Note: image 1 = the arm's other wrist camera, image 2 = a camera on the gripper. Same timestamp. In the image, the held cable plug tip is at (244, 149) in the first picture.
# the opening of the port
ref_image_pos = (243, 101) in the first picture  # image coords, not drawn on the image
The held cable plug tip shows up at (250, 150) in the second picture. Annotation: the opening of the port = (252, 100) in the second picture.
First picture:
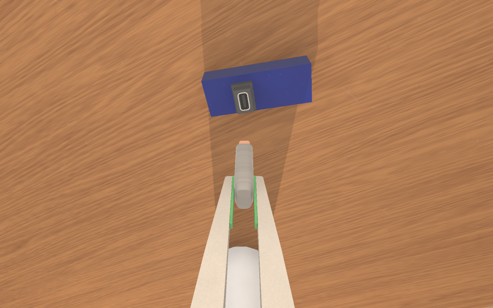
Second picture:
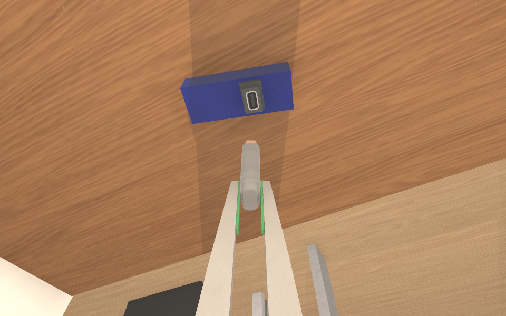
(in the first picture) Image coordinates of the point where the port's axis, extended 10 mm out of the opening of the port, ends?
(243, 106)
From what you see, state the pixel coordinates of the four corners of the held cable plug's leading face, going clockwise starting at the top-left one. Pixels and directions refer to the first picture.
(238, 140), (249, 140), (249, 158), (239, 158)
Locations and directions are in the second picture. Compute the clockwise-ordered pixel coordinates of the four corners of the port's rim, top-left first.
(246, 92), (255, 91), (258, 108), (249, 109)
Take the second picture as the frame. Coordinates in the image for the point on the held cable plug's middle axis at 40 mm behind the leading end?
(250, 192)
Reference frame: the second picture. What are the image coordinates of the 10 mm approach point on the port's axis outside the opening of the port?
(252, 105)
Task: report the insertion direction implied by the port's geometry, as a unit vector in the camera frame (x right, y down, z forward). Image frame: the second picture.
[0.00, -0.60, 0.80]
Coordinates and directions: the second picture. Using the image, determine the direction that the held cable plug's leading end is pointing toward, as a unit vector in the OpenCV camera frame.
[0.00, -0.60, 0.80]
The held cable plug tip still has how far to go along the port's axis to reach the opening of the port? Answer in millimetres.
74.5 mm
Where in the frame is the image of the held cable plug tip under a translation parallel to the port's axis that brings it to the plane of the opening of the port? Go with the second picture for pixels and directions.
(251, 100)
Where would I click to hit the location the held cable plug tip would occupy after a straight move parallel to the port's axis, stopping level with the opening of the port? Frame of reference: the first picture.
(244, 101)
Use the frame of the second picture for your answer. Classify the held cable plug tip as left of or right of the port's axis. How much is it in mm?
left, 0.9 mm
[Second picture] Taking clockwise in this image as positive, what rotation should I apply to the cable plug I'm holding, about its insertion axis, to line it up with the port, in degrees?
-9.3°
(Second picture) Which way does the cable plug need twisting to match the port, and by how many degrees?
Counterclockwise, 9.3°
